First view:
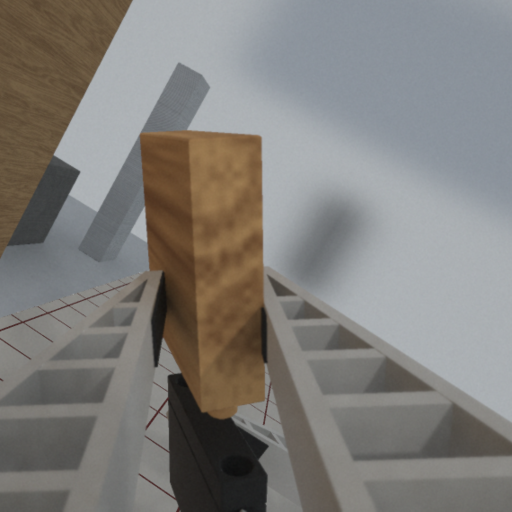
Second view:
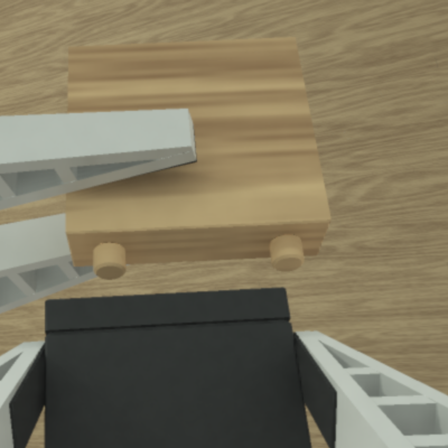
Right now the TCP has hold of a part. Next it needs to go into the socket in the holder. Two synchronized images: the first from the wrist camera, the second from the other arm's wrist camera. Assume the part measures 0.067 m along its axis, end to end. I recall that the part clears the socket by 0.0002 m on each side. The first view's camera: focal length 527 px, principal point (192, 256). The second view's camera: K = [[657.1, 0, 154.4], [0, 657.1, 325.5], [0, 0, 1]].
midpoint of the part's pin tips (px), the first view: (199, 373)
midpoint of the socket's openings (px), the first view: (209, 416)
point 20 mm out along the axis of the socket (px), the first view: (210, 349)
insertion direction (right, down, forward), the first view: [0.01, 0.96, 0.27]
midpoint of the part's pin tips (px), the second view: (199, 268)
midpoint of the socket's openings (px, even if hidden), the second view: (165, 303)
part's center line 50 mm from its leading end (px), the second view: (185, 108)
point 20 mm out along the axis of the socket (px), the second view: (159, 228)
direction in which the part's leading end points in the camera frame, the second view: [0.05, 0.90, -0.44]
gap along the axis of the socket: 8.7 mm
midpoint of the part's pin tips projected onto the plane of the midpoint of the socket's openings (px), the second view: (202, 302)
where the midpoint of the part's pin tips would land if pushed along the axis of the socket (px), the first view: (199, 400)
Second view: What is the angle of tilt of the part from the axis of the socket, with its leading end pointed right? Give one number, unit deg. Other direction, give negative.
-1
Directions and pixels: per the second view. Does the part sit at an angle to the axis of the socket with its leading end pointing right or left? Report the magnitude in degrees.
left, 1°
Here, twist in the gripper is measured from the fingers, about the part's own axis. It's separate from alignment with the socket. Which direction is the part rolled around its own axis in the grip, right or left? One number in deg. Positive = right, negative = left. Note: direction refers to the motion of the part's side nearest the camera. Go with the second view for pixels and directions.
15
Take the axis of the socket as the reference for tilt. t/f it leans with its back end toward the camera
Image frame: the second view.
false
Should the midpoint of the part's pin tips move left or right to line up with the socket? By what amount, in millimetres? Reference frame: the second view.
left, 8.5 mm
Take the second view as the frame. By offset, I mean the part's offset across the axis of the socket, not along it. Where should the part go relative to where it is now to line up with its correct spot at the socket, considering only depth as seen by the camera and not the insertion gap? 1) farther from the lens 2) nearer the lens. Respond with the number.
2
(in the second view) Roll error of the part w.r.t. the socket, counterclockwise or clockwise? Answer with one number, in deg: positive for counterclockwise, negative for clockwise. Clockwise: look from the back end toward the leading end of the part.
-1
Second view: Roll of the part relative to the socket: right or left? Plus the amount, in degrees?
left, 1°
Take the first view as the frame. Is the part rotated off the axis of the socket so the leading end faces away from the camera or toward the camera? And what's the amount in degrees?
0°
